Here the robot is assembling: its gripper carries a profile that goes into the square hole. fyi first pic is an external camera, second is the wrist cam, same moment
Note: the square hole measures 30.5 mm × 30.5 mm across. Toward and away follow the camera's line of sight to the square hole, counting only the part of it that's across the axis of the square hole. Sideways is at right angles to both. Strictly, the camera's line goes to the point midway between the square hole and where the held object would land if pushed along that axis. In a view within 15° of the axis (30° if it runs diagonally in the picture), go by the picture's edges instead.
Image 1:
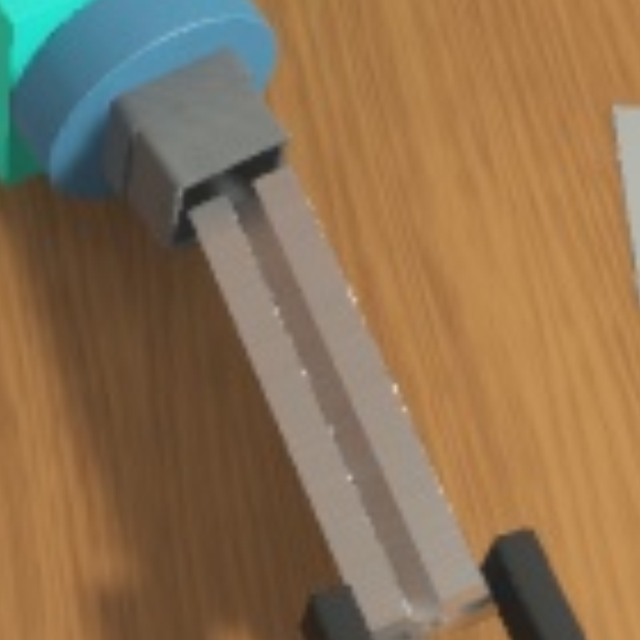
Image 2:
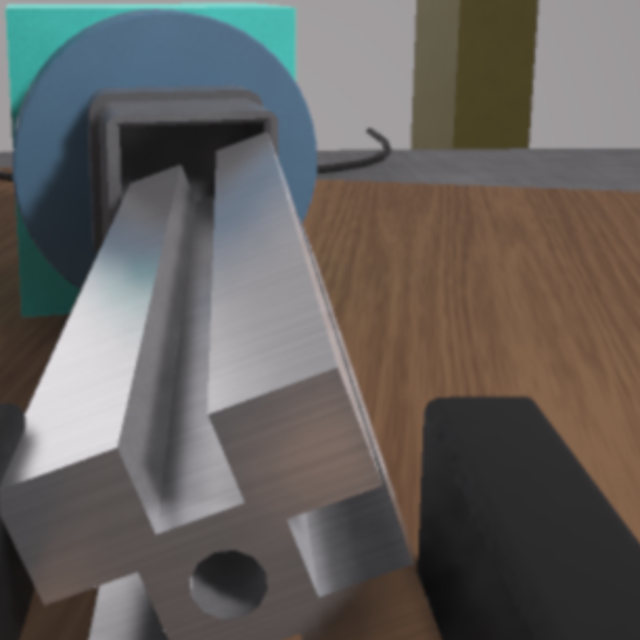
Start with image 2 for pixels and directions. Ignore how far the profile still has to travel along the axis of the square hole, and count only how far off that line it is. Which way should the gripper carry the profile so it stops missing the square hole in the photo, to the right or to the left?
It should carry it to the left.

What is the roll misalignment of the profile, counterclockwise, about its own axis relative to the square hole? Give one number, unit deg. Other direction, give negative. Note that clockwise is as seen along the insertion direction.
21

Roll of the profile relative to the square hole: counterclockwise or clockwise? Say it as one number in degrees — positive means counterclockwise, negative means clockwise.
21

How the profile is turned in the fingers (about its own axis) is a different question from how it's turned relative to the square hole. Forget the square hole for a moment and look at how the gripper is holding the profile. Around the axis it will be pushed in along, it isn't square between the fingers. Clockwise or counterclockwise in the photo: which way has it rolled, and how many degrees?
counterclockwise, 21 degrees

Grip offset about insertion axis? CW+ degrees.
-21°

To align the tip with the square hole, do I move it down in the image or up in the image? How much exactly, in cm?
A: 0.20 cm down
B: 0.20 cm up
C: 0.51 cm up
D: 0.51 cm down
C

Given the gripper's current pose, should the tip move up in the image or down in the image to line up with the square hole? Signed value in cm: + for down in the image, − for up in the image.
-0.51
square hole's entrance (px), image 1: (228, 197)
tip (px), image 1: (251, 210)
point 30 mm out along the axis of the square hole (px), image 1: (289, 283)
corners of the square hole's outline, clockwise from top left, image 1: (185, 189), (282, 143), (268, 204), (174, 249)
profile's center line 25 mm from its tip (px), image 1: (286, 288)
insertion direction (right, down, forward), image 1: [-0.49, -0.70, 0.52]
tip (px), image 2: (225, 224)
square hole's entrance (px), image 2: (194, 197)
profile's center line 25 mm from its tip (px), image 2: (225, 258)
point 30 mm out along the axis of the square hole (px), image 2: (223, 233)
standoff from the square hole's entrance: 0.40 cm
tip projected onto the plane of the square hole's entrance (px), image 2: (221, 219)
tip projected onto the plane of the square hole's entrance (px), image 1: (243, 198)
